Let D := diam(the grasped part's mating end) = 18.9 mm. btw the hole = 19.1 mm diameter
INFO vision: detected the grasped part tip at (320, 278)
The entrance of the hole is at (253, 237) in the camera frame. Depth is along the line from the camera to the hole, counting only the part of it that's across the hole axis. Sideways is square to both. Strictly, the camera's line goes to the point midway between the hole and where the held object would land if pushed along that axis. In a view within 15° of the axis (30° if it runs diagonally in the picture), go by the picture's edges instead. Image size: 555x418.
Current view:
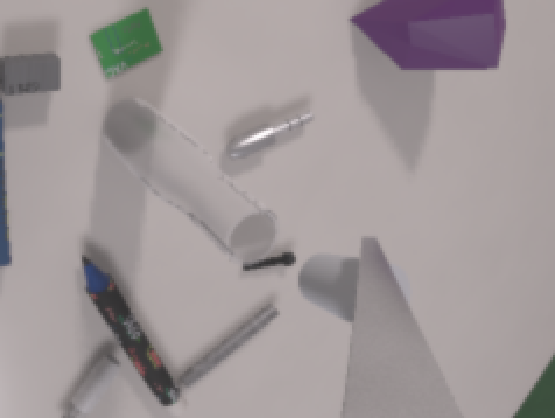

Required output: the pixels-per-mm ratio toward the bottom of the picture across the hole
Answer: 2.8

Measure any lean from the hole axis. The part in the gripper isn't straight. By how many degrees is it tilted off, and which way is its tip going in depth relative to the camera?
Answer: 18.9°, tip away from the camera

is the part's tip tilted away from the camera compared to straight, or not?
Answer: yes

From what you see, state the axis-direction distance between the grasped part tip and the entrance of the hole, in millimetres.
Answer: 31.8

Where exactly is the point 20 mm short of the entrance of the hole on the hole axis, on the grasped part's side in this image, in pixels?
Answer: (283, 264)

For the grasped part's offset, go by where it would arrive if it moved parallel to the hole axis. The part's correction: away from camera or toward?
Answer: Toward the camera.

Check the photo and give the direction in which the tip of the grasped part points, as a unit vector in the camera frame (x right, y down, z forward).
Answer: [-0.49, -0.03, 0.87]
